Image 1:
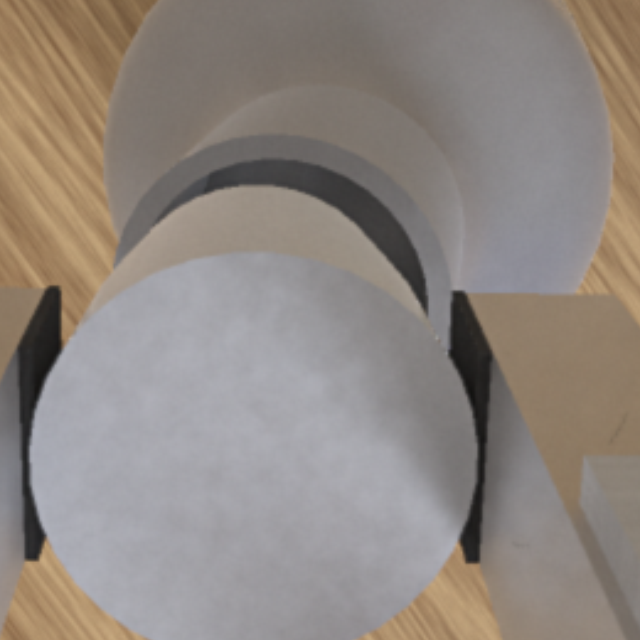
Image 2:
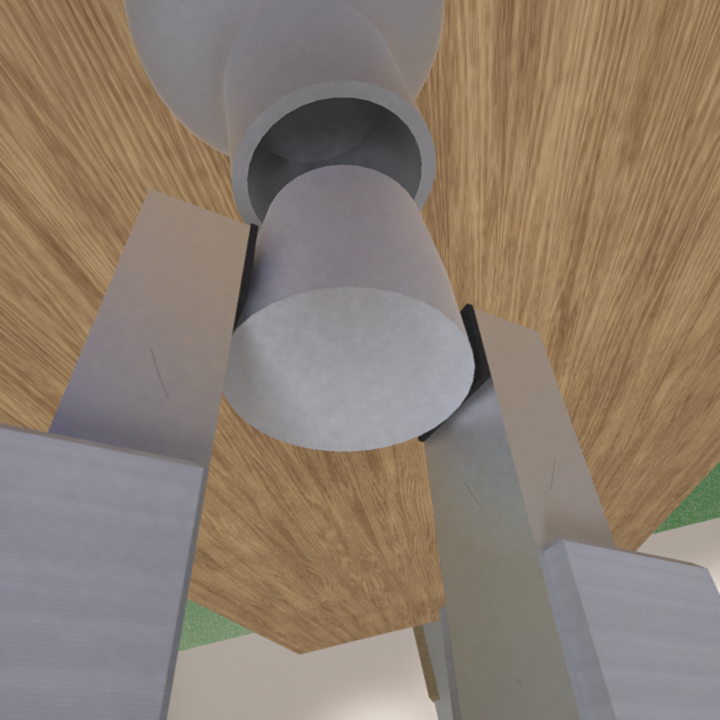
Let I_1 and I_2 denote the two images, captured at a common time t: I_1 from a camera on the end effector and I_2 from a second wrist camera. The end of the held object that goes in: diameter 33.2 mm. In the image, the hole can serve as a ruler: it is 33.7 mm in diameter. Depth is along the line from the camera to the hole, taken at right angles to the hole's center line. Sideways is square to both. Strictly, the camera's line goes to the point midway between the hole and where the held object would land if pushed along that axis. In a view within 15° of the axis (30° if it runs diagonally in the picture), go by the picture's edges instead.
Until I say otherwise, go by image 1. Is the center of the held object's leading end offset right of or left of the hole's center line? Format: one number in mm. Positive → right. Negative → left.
-1.3
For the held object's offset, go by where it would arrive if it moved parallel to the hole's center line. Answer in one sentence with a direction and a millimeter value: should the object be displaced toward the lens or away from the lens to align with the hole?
It should be displaced 2.2 mm away from the lens.
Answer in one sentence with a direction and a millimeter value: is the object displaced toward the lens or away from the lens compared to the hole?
It is displaced 2.2 mm toward the lens.
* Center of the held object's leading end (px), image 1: (256, 319)
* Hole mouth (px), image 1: (279, 304)
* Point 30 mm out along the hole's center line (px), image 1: (224, 407)
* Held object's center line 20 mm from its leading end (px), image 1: (255, 396)
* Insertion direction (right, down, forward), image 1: [0.15, -0.24, 0.96]
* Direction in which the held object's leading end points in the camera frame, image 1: [-0.02, -0.25, 0.97]
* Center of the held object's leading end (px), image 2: (343, 238)
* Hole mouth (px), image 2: (336, 184)
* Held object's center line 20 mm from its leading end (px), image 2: (345, 315)
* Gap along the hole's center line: 13.0 mm
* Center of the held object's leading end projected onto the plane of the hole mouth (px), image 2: (332, 195)
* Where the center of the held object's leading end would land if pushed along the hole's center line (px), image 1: (277, 282)
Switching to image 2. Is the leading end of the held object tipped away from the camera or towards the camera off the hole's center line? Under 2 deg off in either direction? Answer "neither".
Away
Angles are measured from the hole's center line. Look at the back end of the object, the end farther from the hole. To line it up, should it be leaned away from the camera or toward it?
Away
